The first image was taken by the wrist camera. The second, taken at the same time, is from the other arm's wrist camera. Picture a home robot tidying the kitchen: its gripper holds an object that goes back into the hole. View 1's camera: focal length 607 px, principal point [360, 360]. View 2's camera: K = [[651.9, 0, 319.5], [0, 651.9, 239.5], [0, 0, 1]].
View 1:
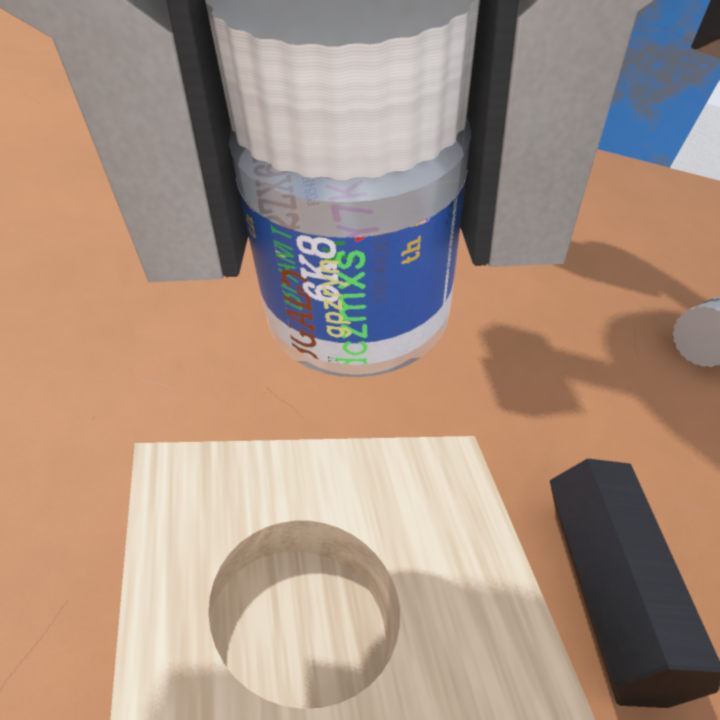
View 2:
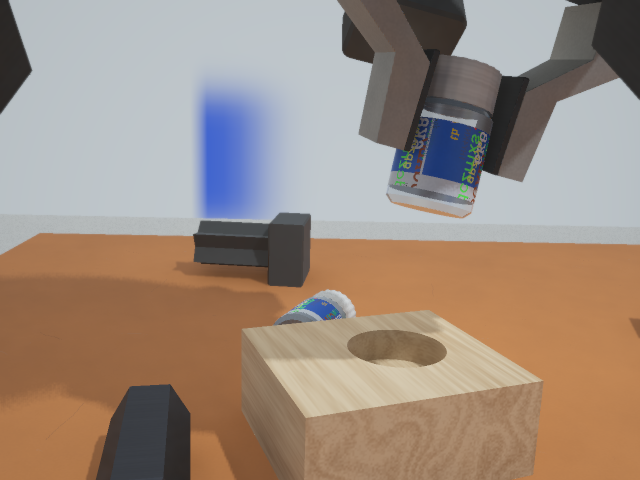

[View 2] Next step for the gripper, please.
Tilt the object's top 10° left and 13° toward the camera, pivoting on its bottom. Shift the object 6.9 mm left and 17.2 mm away from the camera. Then slide it straight in.
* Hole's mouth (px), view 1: [307, 603]
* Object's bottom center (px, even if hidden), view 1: [358, 314]
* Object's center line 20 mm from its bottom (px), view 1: [352, 199]
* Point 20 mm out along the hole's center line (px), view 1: [325, 543]
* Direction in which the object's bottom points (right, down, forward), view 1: [0.03, 0.63, 0.77]
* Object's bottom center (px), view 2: [426, 210]
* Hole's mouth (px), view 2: [396, 347]
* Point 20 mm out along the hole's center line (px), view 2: [399, 291]
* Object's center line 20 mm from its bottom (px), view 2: [442, 144]
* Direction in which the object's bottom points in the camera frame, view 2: [-0.23, 0.97, 0.02]
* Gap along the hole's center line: 51.2 mm
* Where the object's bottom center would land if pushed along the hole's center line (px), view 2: [416, 369]
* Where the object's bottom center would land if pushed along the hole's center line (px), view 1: [307, 514]
